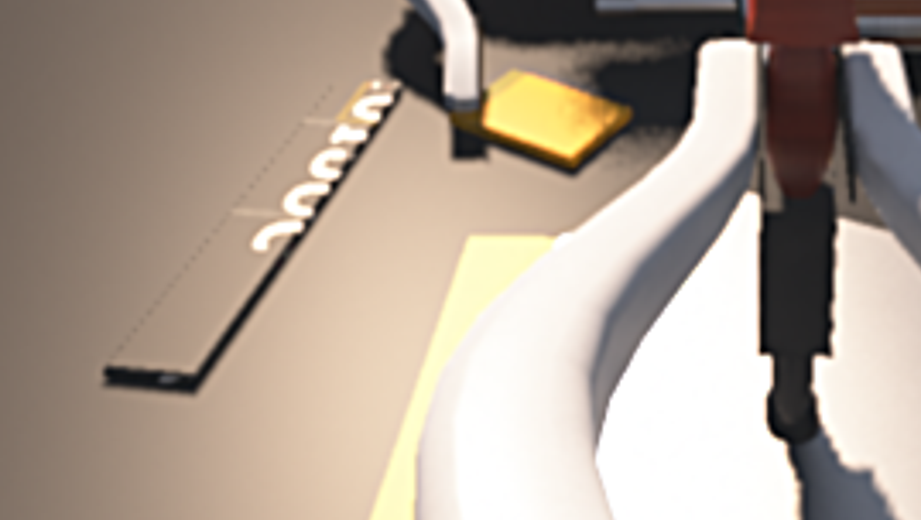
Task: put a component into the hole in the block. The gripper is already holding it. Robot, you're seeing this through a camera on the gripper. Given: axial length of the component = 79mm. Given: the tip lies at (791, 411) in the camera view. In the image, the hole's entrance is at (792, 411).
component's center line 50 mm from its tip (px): (800, 85)
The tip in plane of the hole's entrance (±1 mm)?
yes
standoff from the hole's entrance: 0.2 mm
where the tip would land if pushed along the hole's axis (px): (791, 412)
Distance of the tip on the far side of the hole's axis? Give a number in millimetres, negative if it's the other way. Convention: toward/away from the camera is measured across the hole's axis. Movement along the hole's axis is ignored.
-0.2
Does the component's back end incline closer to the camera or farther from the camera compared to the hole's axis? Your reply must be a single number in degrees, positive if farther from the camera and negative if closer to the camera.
0
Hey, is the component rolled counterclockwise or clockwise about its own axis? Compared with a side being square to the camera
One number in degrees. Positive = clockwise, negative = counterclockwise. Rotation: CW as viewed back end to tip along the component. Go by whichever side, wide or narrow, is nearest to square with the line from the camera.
-3
